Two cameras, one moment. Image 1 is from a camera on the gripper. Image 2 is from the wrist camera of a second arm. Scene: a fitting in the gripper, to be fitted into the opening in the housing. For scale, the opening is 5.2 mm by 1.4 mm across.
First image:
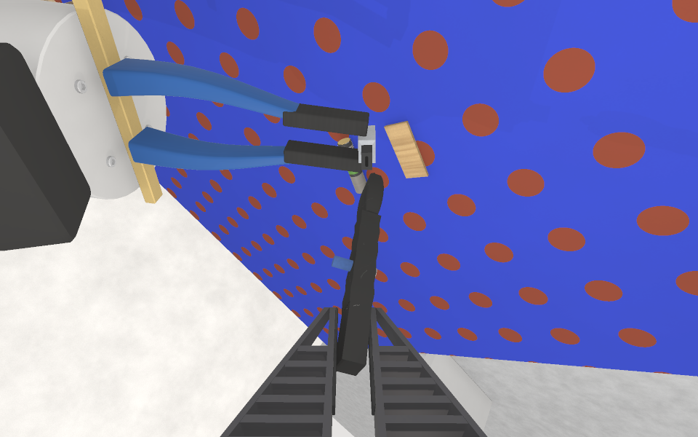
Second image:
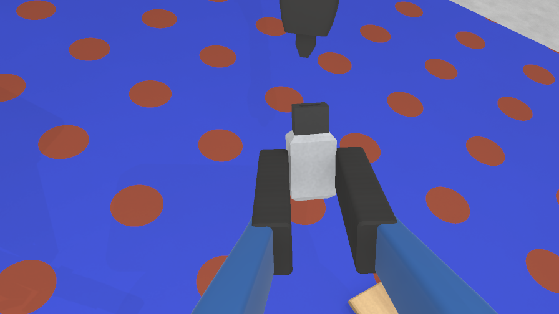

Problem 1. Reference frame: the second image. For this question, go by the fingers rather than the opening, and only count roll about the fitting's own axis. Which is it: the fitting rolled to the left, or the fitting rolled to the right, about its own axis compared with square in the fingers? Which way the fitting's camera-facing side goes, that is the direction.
left
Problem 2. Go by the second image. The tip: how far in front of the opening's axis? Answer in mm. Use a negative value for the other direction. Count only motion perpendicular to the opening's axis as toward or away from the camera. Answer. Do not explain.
-2.6
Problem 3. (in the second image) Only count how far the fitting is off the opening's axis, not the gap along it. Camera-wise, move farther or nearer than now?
Nearer
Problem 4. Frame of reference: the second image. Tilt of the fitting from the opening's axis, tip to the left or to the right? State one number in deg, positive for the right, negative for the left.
-6
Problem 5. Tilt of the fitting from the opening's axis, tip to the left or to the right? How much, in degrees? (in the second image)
left, 6 deg
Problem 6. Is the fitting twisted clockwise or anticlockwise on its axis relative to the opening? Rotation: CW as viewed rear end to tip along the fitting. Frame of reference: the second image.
clockwise
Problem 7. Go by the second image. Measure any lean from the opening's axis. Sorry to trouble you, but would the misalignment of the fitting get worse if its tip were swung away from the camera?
Yes
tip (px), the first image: (373, 174)
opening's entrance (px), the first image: (366, 161)
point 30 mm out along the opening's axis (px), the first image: (366, 205)
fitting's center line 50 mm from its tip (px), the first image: (360, 279)
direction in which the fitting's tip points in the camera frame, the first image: [0.13, -0.71, 0.69]
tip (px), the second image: (304, 57)
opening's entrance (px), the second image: (310, 105)
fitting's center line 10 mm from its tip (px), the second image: (308, 13)
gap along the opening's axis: 11.1 mm
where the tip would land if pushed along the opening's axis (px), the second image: (304, 102)
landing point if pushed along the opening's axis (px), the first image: (373, 159)
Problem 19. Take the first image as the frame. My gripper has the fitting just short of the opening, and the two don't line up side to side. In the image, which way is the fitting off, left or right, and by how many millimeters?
Right, 2.8 mm
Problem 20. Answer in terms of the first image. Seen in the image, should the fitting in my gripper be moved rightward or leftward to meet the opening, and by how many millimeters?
Leftward, 2.8 mm
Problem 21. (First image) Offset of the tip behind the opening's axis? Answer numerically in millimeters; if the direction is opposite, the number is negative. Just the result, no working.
-0.8
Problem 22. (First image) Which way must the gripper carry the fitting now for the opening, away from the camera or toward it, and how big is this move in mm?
Away from the camera, 0.8 mm.
